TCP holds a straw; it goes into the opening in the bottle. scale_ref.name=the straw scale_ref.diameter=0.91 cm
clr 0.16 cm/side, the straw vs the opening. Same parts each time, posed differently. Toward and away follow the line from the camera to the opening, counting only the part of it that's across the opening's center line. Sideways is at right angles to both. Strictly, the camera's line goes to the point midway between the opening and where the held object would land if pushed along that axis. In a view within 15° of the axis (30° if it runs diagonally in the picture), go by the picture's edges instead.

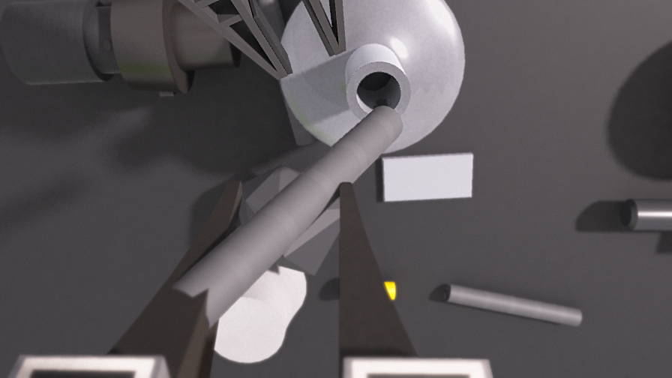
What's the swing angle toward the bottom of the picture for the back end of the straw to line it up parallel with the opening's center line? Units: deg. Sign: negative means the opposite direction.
-10.6
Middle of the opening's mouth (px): [378, 93]
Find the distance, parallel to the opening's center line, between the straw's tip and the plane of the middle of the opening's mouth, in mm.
Unclear from nearly end-on: about 8 to 25 mm. A look from the side would settle it.

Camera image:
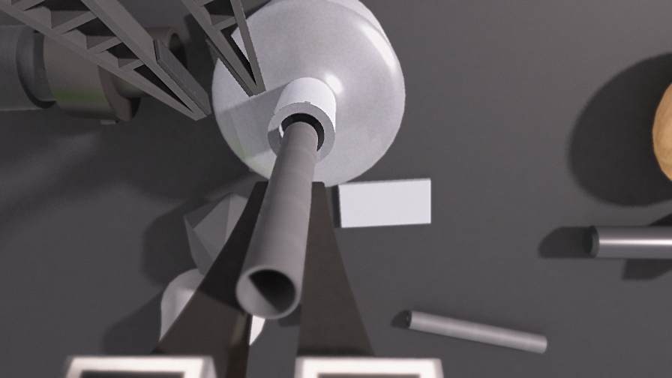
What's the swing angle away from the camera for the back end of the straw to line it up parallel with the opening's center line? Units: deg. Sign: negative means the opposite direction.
0.0
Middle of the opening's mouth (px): [301, 135]
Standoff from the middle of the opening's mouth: 3.0 mm

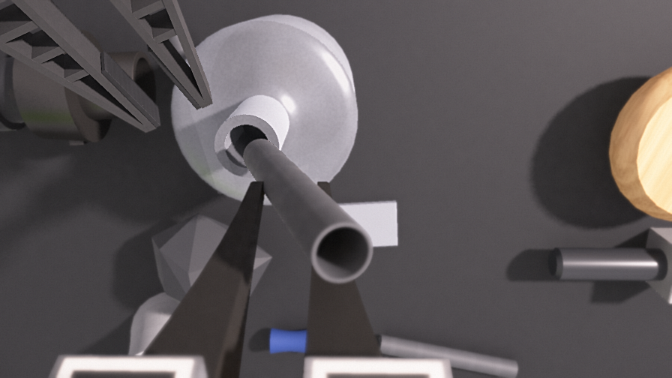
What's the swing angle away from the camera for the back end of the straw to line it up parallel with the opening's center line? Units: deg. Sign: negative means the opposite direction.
12.1
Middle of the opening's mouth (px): [246, 146]
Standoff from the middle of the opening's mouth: 8.3 mm

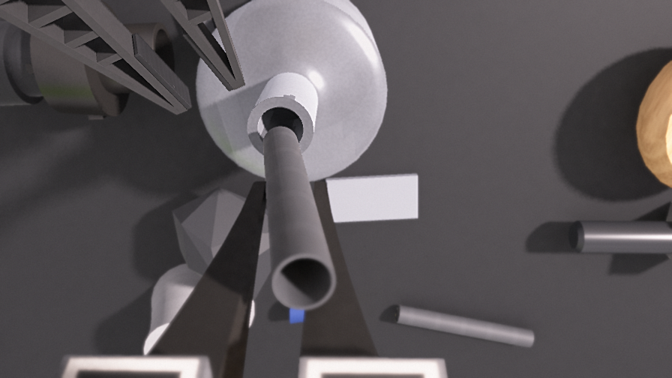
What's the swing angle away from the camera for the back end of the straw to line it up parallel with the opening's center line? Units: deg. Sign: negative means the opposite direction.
4.9
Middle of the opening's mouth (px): [280, 129]
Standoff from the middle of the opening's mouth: 5.8 mm

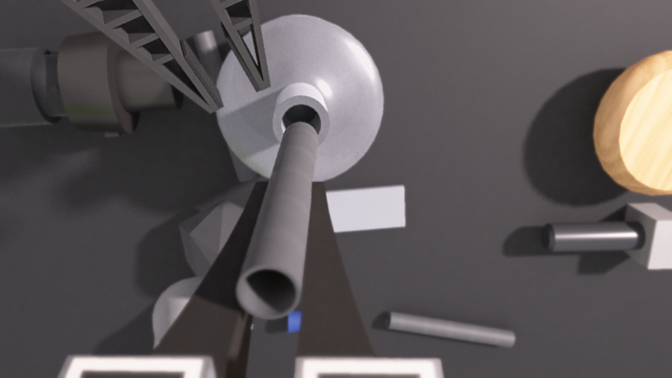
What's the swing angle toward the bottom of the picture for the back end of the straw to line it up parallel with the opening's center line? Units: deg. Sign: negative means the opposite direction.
-5.2
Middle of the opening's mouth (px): [301, 124]
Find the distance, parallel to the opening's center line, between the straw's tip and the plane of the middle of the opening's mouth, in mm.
Unclear from nearly end-on: about 17 to 36 mm. A look from the side would settle it.

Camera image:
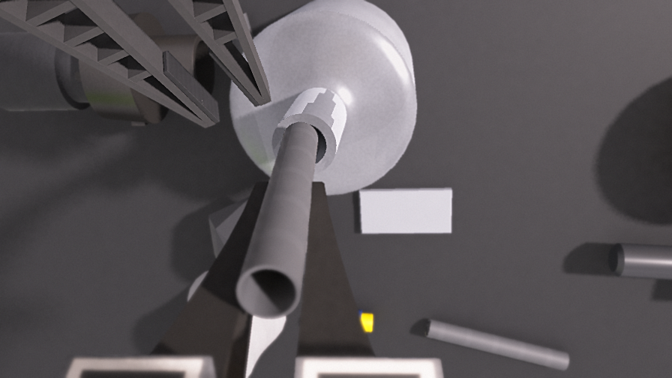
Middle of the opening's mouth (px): [304, 145]
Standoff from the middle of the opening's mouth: 6.3 mm
